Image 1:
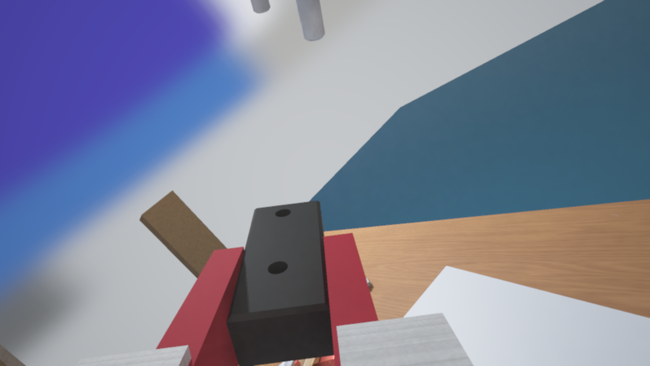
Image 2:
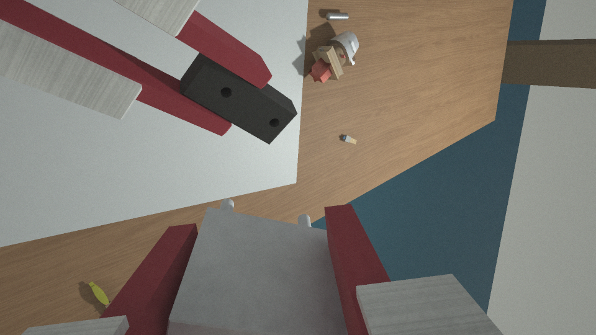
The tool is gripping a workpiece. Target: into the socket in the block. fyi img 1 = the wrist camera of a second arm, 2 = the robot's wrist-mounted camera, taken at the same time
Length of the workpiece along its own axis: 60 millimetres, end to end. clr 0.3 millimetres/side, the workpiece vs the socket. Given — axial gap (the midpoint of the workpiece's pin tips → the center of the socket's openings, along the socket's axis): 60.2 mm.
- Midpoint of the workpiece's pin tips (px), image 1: [285, 22]
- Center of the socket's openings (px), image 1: [280, 236]
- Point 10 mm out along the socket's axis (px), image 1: [275, 208]
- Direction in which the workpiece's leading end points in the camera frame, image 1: [0.17, 0.72, 0.67]
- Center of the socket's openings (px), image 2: [251, 108]
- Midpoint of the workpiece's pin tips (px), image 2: [266, 210]
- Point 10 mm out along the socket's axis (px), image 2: [254, 118]
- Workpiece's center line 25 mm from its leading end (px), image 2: [264, 252]
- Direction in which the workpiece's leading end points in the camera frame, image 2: [-0.06, -0.43, 0.90]
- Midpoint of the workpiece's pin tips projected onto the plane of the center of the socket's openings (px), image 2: [247, 128]
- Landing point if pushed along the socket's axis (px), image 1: [314, 223]
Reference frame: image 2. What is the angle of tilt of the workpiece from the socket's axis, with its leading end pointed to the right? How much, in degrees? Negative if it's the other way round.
8
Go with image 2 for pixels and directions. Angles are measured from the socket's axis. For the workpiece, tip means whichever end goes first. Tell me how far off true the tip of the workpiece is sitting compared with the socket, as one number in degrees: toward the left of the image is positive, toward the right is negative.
-8°
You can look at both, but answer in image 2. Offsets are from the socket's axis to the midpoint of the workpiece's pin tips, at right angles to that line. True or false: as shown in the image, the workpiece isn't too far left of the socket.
False
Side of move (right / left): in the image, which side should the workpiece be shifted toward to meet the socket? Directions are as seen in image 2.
Right
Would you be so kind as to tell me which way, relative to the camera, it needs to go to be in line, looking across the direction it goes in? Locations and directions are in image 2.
Toward the camera
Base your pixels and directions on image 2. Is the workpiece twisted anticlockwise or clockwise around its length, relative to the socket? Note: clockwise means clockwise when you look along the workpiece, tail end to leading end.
Anticlockwise
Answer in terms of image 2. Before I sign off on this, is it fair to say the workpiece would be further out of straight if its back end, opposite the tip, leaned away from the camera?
No
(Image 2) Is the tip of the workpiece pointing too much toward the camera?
No
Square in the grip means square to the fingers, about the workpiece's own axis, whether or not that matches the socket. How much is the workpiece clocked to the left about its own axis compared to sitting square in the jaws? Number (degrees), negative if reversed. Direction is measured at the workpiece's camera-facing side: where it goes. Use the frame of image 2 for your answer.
-22
